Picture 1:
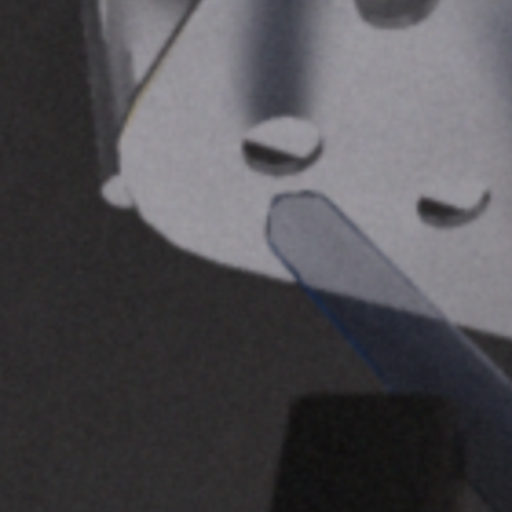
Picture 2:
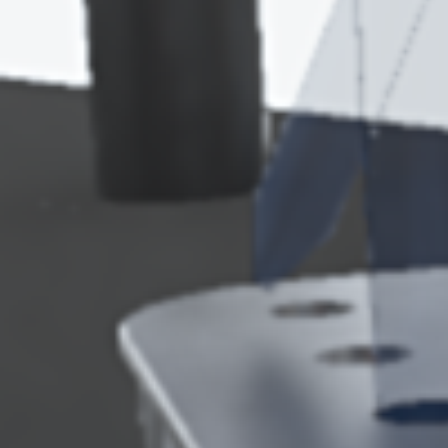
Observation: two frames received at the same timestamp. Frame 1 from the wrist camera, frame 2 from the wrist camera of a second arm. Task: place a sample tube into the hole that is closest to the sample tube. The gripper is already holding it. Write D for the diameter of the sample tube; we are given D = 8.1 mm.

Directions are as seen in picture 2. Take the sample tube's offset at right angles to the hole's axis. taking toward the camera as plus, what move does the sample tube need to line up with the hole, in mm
-2.8 mm
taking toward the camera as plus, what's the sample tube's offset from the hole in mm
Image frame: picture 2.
+2.8 mm
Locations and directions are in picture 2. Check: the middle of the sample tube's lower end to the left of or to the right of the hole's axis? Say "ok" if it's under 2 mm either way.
Left
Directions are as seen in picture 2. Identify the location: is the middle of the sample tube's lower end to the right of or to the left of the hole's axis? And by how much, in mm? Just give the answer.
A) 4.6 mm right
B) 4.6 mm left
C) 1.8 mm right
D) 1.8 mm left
B
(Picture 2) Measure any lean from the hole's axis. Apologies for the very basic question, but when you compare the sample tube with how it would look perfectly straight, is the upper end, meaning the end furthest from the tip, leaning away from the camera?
Yes
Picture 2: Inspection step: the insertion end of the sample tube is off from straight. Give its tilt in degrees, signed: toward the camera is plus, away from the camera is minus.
6°
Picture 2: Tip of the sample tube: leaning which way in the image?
Left
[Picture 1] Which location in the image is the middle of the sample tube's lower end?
(279, 201)
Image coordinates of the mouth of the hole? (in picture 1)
(282, 147)
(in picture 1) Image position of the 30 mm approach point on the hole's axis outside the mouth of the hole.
(331, 370)
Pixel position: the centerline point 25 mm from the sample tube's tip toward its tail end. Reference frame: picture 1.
(367, 297)
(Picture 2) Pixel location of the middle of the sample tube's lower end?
(263, 288)
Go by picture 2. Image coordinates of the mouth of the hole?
(312, 309)
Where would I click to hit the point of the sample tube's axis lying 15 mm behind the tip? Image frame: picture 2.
(322, 143)
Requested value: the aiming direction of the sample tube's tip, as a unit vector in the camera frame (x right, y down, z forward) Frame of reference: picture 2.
[-0.37, 0.93, 0.05]
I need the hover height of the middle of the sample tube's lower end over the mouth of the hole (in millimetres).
2.8
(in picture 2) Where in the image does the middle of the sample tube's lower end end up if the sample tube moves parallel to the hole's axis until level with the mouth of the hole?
(265, 317)
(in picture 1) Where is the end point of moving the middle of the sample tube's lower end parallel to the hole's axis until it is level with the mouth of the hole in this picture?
(275, 183)
